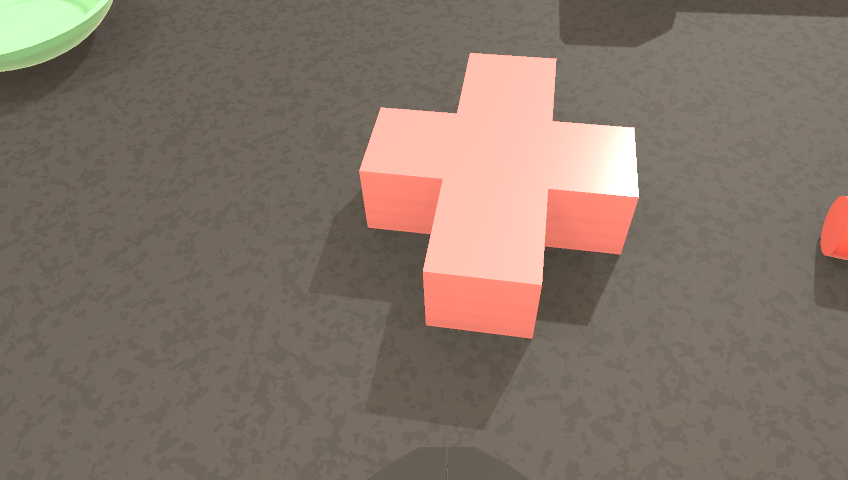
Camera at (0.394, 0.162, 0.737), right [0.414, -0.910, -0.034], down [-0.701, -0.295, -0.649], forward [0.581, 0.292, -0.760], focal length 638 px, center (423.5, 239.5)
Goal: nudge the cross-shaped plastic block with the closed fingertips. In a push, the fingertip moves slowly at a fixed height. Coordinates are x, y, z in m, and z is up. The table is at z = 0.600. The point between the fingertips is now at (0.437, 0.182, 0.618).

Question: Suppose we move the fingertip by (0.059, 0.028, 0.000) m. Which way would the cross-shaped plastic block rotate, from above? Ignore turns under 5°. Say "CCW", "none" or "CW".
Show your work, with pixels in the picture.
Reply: The push goes from (447, 456) to (436, 206).
In the picture, it goes mostly up.
The center of mass is at (497, 178). Projected to the push's height, it's at (498, 161).
The push's line passes left of the center of mass.
Pushing up, left of the center of mass, turns it clockwise.
Answer: CW

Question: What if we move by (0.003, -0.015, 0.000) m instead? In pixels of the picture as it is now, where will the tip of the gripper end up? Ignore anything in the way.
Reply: (526, 473)
